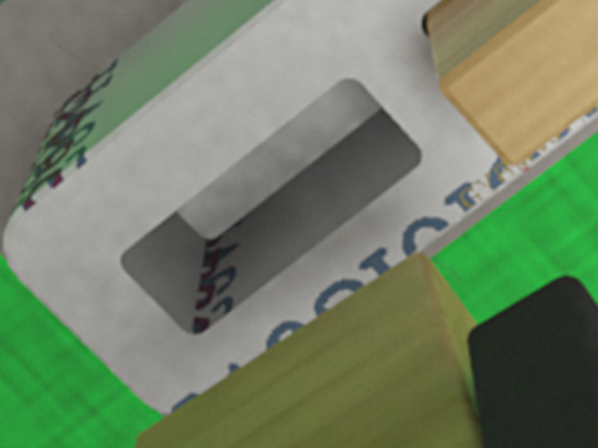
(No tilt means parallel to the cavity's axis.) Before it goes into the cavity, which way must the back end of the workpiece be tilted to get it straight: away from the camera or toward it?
The back end must be tilted 3° away from the camera.

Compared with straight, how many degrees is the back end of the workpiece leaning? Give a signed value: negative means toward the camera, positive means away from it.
-3°

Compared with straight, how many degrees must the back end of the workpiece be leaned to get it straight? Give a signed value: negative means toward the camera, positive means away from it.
+3°

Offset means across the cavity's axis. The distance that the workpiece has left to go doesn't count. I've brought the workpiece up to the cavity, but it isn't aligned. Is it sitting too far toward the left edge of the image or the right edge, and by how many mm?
The right edge, 4.6 mm

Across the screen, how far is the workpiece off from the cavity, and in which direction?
4.6 mm to the right

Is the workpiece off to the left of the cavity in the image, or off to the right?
It's off to the right.

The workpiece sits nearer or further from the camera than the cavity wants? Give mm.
Further, 5.0 mm.

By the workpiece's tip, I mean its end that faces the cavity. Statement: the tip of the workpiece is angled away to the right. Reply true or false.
false

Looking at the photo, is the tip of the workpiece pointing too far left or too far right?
It's pointing too far left.

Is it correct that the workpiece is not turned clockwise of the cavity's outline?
No
